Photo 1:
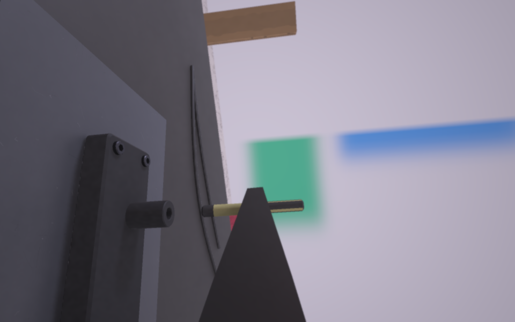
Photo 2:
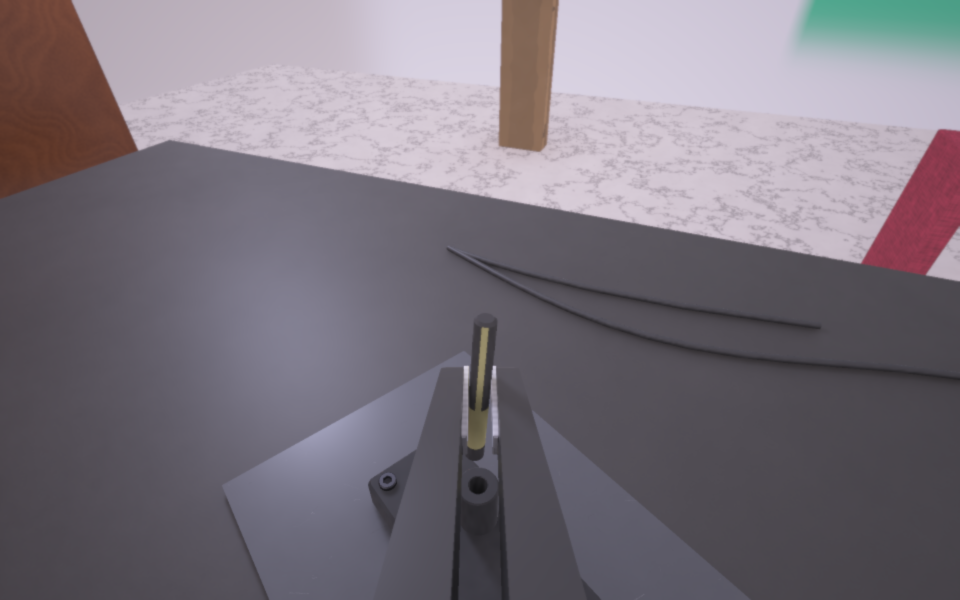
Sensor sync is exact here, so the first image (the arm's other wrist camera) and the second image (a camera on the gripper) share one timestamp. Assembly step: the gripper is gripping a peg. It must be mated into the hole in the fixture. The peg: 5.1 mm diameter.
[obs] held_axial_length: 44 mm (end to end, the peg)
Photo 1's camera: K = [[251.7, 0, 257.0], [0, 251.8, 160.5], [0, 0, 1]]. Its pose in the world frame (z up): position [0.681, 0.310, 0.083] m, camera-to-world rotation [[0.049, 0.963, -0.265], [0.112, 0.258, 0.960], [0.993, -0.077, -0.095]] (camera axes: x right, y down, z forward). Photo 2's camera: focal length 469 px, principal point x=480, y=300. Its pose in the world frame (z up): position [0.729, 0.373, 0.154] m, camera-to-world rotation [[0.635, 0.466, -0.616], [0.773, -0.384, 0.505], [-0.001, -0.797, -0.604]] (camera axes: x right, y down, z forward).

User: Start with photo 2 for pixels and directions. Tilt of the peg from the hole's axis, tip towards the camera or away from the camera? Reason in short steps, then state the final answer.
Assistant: If it were straight, the peg would be seen about 35° from end-on
It's seen about 38° from end-on
Its back end leans 38 - 35 = 3° away from the camera, so its tip points towards the camera
Answer: Towards
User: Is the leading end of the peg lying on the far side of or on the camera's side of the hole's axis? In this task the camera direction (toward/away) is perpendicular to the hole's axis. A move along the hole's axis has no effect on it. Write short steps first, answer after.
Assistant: Photo 2: tip at x=474, y=454, hole at x=478, y=485
Photo 1: tip at x=202, y=211, hole at x=169, y=213
Let g be the gap along the axis, d the offset away from photo 2's camera, and s the offset to the right in photo 2
s ≈ -1.0 mm
In photo 2 it looks 7.4 mm out along the axis: 0.52 g + 0.85 d + 0.01 s = 7.4
In photo 1 it looks 13.6 mm out along the axis: 0.91 g + 0.29 d + 0.31 s = 13.6
Solving: g = 15.5 mm, d = -0.8 mm
Answer: Camera's side
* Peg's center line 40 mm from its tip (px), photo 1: x=293, y=205
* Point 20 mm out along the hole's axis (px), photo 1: x=213, y=210
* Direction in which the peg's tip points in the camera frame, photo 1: [-1.00, 0.06, 0.00]
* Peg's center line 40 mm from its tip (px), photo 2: x=484, y=333
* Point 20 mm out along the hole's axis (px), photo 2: x=477, y=441
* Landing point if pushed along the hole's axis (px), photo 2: x=474, y=487
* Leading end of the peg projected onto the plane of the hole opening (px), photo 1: x=168, y=213
